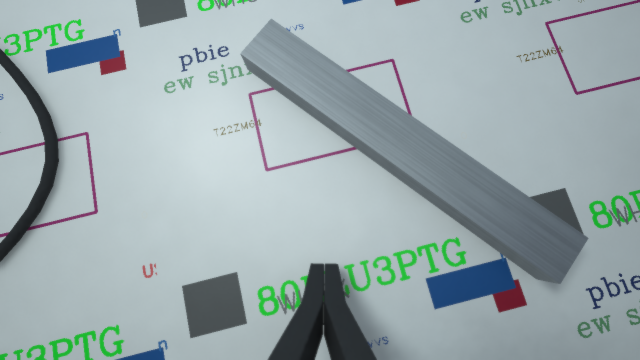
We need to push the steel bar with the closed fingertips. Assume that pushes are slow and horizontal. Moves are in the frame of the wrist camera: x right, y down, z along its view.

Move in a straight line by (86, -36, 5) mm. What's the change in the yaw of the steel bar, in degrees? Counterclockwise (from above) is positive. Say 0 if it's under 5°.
15

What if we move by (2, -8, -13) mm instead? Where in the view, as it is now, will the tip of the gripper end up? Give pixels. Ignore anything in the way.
(330, 269)

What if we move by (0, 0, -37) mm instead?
(325, 311)
